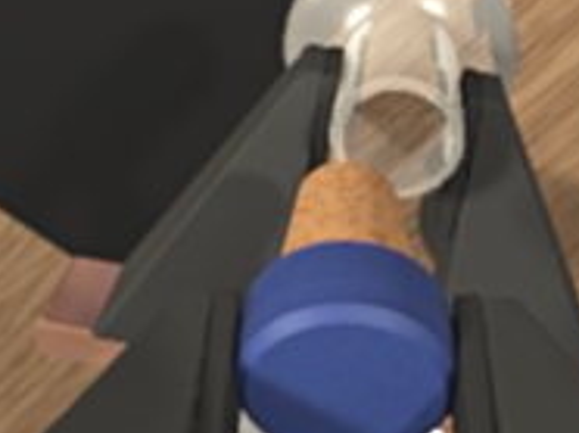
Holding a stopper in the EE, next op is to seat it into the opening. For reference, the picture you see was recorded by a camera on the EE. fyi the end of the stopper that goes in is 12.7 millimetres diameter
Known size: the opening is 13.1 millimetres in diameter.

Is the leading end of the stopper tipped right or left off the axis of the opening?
left
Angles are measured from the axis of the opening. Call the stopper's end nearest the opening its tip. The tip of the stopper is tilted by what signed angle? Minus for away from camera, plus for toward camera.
+9°
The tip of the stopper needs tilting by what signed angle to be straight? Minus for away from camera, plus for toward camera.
-9°
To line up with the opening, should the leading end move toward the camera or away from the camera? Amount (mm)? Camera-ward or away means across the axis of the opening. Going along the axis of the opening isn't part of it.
away, 1.9 mm
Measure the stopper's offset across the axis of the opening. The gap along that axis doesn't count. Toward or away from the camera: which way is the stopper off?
Toward the camera
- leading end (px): [348, 201]
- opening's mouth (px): [396, 140]
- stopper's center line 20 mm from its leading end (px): [346, 358]
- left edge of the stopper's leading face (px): [298, 199]
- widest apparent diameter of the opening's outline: 111 px
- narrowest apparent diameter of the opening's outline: 99 px
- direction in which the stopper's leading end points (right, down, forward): [0.03, -0.47, 0.88]
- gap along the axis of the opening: 18.4 mm
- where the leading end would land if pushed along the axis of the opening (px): [358, 122]
